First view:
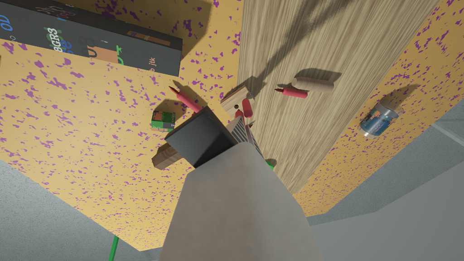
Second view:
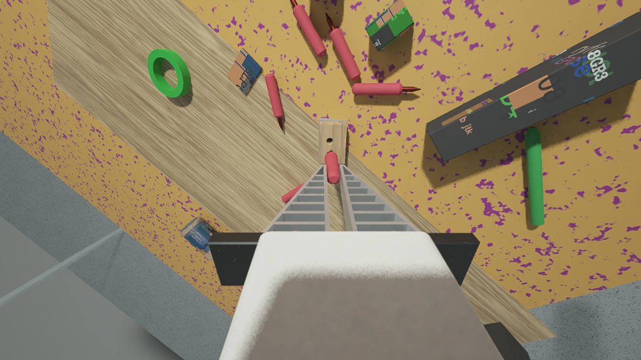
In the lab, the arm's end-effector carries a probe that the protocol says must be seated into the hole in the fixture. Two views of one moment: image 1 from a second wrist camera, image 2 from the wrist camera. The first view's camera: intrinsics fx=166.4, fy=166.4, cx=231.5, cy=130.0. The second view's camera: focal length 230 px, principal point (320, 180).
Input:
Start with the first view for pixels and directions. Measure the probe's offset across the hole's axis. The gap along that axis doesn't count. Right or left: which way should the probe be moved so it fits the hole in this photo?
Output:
left
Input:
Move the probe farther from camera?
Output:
Yes
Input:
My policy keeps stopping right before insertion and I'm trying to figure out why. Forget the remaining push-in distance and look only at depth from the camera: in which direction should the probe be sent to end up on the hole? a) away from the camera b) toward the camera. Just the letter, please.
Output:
a
